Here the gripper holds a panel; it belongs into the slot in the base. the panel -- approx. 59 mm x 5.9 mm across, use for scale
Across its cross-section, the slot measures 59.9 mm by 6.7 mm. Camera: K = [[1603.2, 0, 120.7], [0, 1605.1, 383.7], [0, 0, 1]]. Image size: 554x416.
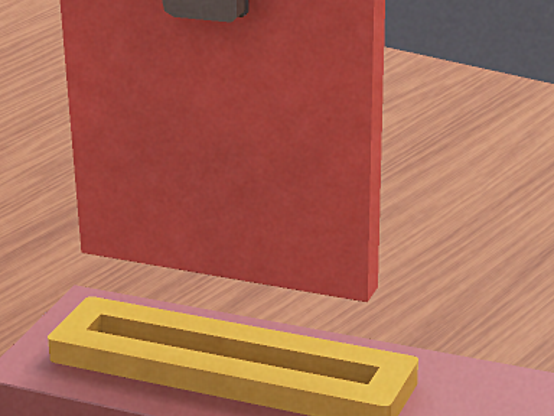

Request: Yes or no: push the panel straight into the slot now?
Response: Yes. It's lined up and straight, so push it straight in.
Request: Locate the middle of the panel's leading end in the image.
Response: [224, 270]
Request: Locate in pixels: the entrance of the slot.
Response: [228, 347]
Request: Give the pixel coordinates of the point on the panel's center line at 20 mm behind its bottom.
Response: [221, 174]
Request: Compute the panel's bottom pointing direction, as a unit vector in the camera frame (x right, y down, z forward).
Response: [0.06, 0.85, 0.53]
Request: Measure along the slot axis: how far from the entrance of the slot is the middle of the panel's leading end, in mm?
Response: 17 mm
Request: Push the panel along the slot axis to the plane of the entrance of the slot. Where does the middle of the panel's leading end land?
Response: [227, 347]
